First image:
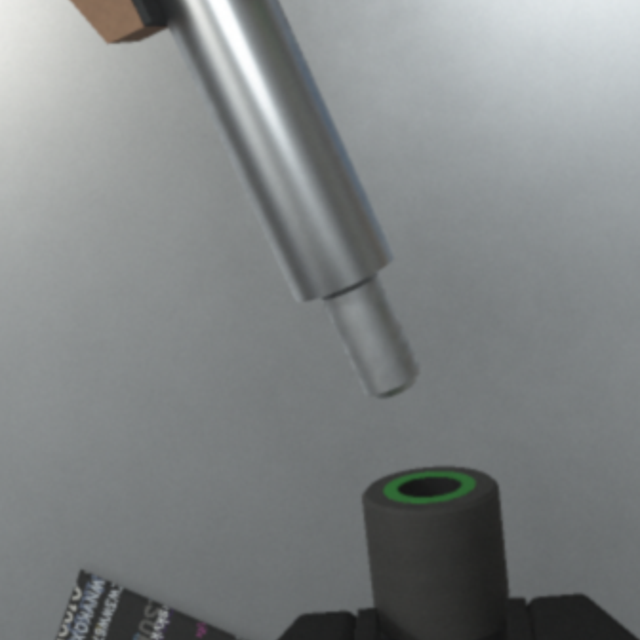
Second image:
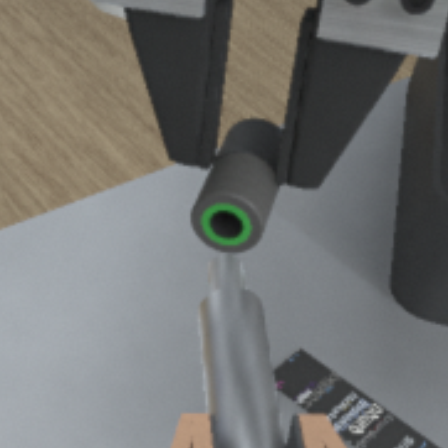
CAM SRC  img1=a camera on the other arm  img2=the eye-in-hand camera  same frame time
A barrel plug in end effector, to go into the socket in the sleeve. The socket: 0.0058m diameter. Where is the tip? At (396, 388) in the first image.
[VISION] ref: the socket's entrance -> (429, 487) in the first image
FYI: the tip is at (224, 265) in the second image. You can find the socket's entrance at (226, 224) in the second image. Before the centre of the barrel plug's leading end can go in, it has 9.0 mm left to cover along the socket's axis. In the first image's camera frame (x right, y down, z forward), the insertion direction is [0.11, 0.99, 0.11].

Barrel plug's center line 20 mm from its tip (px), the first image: (302, 185)
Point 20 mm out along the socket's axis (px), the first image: (406, 266)
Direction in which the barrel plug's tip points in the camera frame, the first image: [0.42, 0.90, 0.11]
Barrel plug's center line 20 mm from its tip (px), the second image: (235, 353)
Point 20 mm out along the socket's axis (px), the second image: (194, 303)
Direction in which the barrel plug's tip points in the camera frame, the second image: [-0.01, -0.69, 0.72]
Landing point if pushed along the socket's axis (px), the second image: (237, 231)
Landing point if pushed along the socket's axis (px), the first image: (407, 485)
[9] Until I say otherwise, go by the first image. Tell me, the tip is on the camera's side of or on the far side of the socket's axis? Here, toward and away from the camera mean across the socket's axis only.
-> Far side
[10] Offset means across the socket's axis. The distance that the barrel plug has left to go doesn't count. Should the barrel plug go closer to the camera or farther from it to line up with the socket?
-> Closer
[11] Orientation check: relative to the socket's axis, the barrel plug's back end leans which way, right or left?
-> Left
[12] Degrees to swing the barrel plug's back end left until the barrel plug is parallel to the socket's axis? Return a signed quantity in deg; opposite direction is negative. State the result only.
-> -18
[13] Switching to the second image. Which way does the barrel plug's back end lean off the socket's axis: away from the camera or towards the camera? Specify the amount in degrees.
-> 5° towards
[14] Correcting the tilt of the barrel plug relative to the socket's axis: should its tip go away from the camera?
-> No
